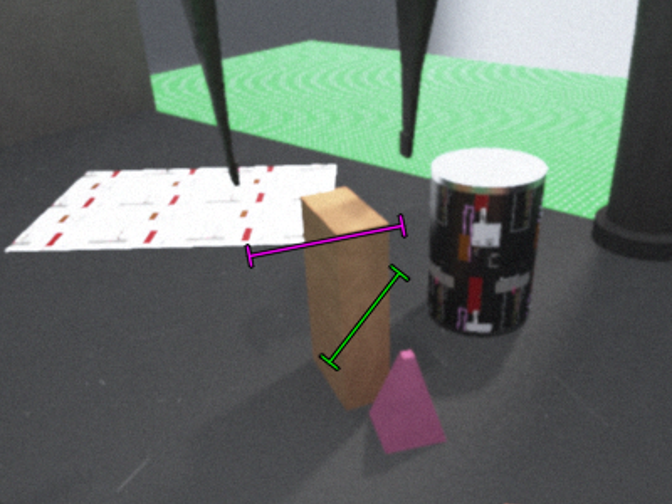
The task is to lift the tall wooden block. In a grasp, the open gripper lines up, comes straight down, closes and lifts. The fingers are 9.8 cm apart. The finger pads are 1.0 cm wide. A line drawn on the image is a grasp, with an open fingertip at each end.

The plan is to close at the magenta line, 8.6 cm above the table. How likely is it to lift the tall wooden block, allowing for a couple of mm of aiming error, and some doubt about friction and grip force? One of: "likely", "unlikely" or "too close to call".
likely
